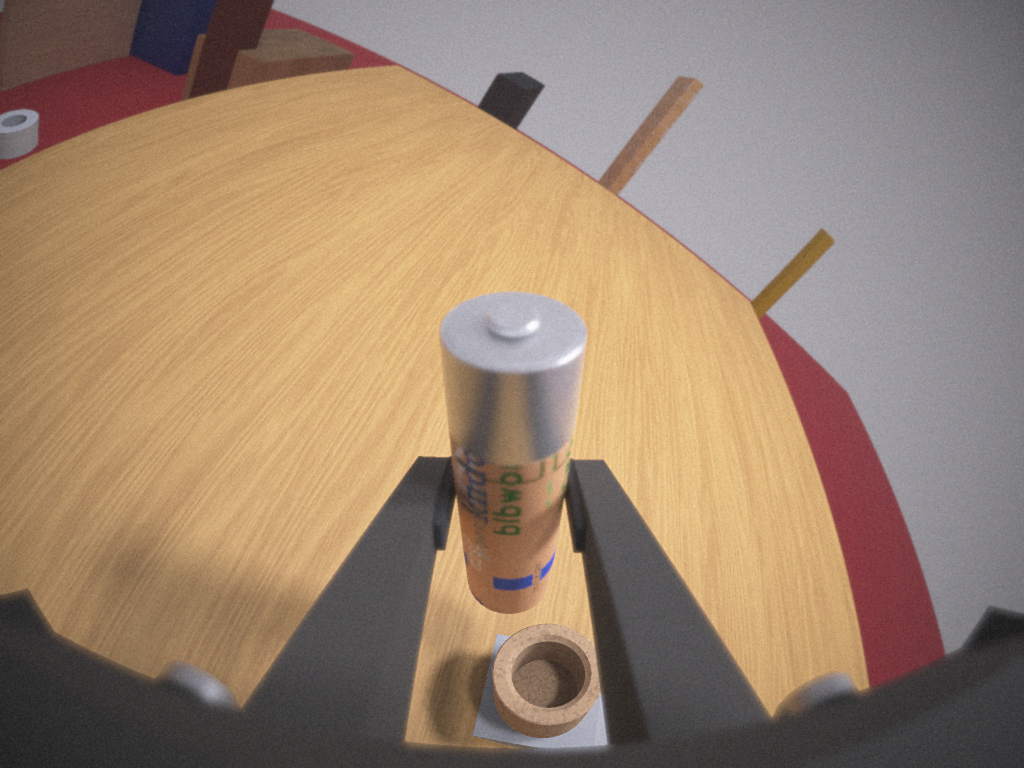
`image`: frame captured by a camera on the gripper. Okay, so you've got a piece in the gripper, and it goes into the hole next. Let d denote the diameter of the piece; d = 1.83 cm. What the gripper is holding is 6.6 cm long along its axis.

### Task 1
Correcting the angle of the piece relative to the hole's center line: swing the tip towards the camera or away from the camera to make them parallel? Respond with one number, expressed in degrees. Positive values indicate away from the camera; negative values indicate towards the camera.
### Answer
-1

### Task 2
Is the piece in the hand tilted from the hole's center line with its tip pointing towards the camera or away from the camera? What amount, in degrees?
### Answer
Away, 1 degree

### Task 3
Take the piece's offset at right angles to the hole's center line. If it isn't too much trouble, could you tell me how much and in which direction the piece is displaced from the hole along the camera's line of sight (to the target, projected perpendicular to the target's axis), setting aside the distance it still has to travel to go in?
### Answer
11.9 mm away from the camera
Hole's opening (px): [548, 672]
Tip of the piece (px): [508, 577]
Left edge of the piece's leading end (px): [468, 572]
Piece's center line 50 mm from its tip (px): [511, 414]
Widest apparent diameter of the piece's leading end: 82 px
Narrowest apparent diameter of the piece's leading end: 71 px
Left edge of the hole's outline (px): [511, 668]
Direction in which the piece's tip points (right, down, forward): [-0.01, 0.78, 0.62]
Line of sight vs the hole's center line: 17 degrees
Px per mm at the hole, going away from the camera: 3.4
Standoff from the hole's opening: 30.7 mm
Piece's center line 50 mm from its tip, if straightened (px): [511, 411]
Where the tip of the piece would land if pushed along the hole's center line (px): [508, 627]
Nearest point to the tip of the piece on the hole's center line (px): [560, 632]
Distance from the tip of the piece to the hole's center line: 17.1 mm
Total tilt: 1 degree
